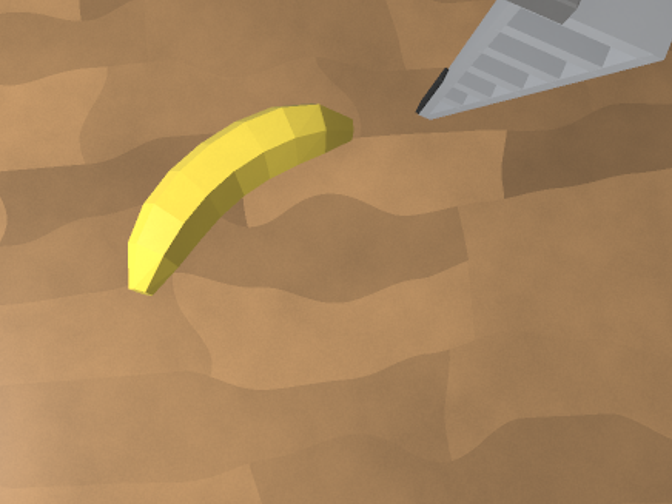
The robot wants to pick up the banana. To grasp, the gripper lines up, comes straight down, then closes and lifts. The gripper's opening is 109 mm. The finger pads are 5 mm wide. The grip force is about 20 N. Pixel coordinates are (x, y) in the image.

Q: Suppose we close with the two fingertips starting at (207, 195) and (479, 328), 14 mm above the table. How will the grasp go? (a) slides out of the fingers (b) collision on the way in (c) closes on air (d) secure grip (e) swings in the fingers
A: b
